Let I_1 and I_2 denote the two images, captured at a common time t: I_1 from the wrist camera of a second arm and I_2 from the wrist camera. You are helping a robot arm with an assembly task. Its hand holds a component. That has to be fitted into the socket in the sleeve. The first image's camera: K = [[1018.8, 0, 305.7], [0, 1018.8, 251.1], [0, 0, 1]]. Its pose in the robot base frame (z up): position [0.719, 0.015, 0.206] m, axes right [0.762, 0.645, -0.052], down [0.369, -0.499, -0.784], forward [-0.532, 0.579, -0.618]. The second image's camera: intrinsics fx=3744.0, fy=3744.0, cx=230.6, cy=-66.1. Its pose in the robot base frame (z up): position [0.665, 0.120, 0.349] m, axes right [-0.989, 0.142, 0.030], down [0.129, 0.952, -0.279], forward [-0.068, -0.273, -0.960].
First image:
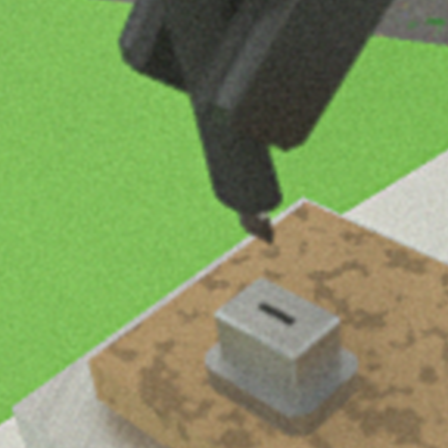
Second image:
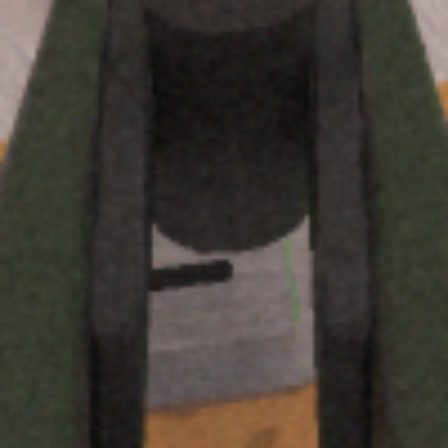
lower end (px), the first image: (258, 236)
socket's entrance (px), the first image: (276, 313)
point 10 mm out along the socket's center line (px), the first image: (270, 246)
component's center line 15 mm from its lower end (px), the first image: (231, 133)
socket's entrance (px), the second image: (188, 275)
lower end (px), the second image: (231, 246)
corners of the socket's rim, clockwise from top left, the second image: (141, 270), (231, 258), (234, 280), (144, 292)
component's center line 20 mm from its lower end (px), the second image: (231, 112)
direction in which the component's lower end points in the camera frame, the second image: [0.00, 0.43, 0.90]
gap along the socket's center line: 10.1 mm
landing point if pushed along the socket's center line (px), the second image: (226, 279)
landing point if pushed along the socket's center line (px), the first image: (265, 303)
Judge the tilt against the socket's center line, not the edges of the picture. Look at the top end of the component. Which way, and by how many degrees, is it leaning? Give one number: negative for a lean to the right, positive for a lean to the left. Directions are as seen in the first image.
+6.4°
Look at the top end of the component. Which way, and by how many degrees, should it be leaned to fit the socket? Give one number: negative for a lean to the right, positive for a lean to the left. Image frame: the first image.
-6.4°
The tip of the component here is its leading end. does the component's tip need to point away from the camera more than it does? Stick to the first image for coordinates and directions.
no
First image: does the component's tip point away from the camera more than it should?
yes
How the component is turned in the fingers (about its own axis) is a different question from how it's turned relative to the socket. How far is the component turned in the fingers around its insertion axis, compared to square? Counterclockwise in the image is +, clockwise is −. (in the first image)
7.3°
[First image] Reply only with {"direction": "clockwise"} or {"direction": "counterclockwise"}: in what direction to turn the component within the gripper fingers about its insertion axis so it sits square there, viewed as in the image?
{"direction": "clockwise"}
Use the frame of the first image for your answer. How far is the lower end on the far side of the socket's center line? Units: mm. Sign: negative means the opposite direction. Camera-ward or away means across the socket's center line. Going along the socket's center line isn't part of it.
2.0
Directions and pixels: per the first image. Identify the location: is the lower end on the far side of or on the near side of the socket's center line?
far side
